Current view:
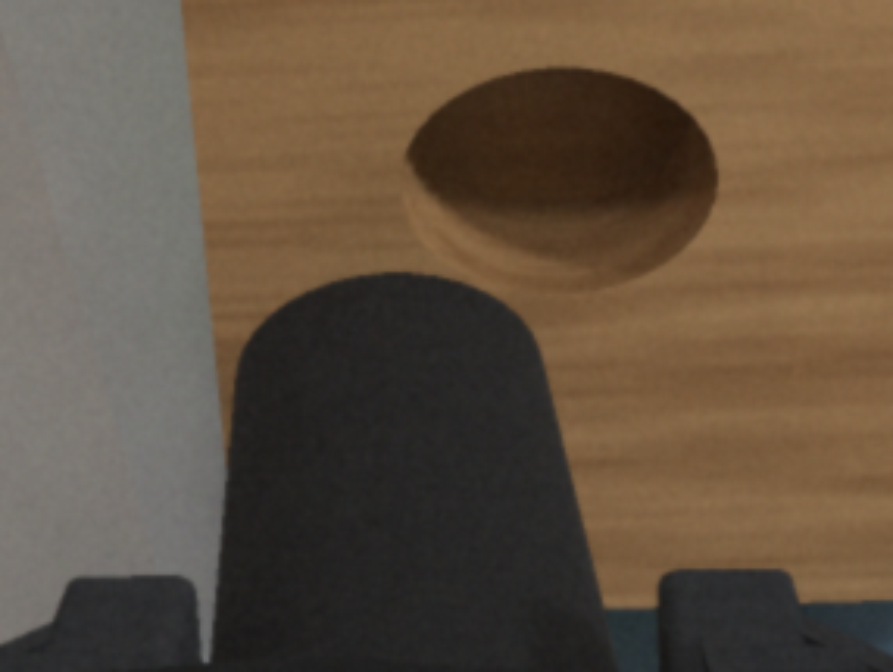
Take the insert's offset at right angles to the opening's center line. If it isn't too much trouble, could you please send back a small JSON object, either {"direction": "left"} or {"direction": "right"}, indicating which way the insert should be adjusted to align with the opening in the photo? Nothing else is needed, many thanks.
{"direction": "right"}

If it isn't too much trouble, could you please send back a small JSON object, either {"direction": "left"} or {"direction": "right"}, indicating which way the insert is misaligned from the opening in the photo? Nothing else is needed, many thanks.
{"direction": "left"}

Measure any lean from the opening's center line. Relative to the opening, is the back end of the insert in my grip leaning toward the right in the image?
Yes

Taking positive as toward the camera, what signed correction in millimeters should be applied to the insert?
+12.4 mm
